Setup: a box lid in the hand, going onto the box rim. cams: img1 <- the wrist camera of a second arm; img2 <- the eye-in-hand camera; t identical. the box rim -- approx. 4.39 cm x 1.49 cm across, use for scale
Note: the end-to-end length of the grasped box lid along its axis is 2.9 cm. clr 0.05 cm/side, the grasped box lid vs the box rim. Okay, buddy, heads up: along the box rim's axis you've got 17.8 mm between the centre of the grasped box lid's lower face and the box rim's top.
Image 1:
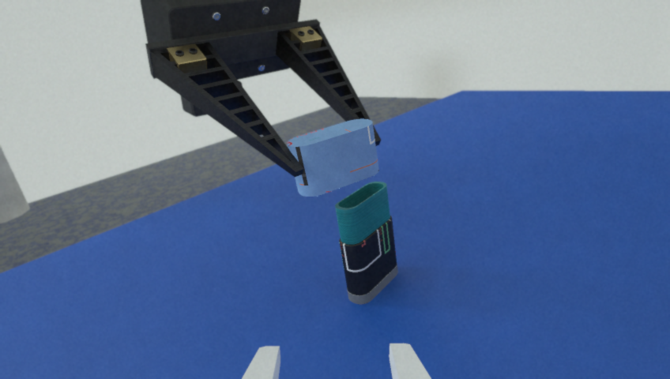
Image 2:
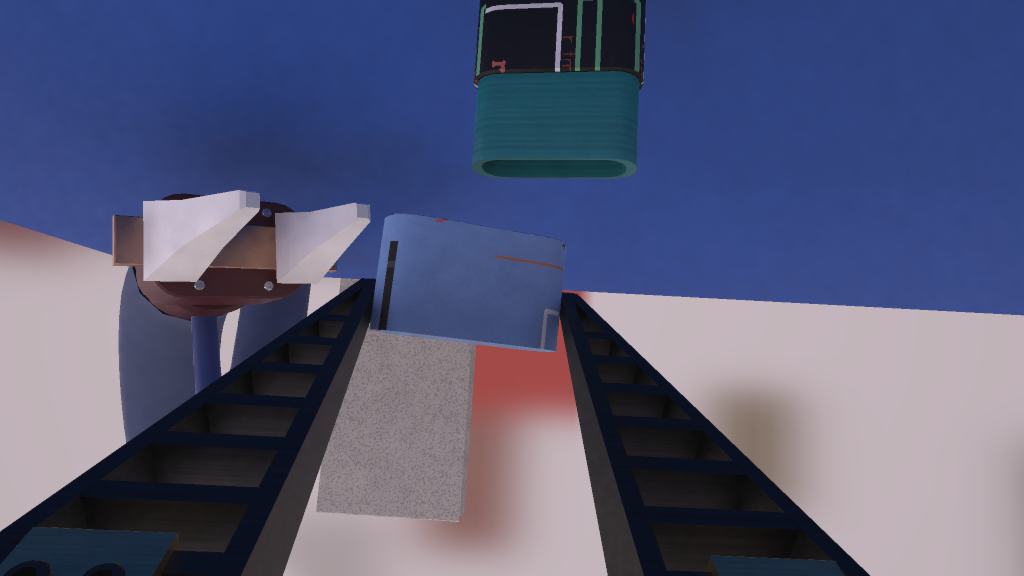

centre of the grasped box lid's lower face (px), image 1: (339, 180)
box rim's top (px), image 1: (361, 194)
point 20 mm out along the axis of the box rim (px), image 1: (357, 165)
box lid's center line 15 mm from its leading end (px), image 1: (334, 156)
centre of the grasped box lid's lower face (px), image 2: (477, 233)
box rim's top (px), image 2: (553, 169)
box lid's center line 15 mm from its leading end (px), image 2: (471, 288)
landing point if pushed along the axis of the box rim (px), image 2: (482, 170)
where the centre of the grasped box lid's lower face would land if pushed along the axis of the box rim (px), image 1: (343, 208)

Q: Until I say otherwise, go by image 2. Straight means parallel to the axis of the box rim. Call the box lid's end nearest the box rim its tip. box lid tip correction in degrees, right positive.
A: -3

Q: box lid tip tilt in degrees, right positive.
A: 3

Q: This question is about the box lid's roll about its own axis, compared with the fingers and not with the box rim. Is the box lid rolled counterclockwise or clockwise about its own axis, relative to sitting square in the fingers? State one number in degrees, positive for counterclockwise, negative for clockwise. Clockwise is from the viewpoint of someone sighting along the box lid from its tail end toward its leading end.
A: -12

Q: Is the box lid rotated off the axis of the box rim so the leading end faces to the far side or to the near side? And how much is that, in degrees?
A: 1° to the near side

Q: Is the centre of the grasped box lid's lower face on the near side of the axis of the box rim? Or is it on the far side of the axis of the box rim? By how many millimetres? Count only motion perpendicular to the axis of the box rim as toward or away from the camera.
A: 4.4 mm to the far side

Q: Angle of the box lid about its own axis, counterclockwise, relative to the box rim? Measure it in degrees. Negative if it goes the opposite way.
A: -25

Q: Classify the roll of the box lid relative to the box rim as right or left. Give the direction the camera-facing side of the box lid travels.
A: right
